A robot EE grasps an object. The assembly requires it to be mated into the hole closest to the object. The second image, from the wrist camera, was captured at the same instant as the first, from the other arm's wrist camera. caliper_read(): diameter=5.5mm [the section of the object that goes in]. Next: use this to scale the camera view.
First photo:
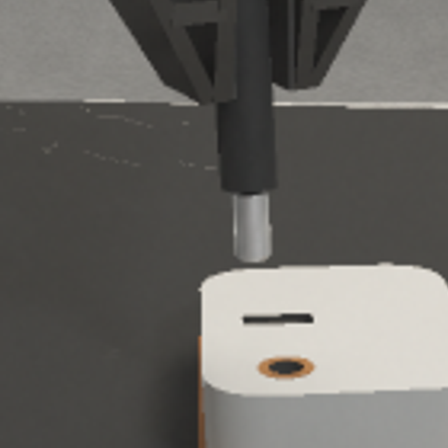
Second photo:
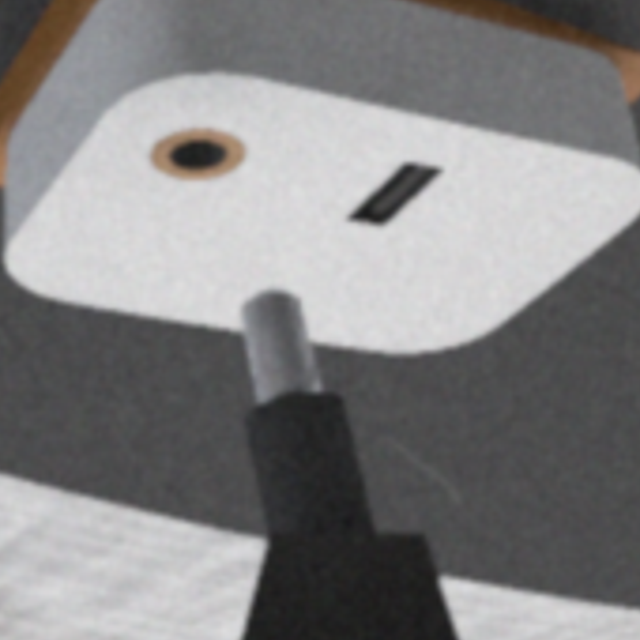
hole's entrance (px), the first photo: (285, 367)
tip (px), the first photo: (253, 259)
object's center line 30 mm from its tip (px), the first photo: (241, 58)
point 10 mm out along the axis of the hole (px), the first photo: (284, 308)
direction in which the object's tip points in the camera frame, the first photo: [0.02, 0.94, 0.34]
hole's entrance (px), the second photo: (198, 155)
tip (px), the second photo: (268, 297)
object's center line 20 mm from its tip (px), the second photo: (316, 508)
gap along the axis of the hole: 17 mm
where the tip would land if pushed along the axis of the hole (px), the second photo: (254, 139)
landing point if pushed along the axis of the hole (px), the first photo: (257, 359)
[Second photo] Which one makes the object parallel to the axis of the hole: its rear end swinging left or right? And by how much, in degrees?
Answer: left, 7°
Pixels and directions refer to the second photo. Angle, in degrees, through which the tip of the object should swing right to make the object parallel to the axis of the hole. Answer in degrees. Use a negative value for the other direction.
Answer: 7
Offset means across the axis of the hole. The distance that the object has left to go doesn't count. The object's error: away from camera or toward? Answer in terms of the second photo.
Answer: Toward the camera.
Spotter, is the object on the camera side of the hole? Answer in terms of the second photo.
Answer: Yes
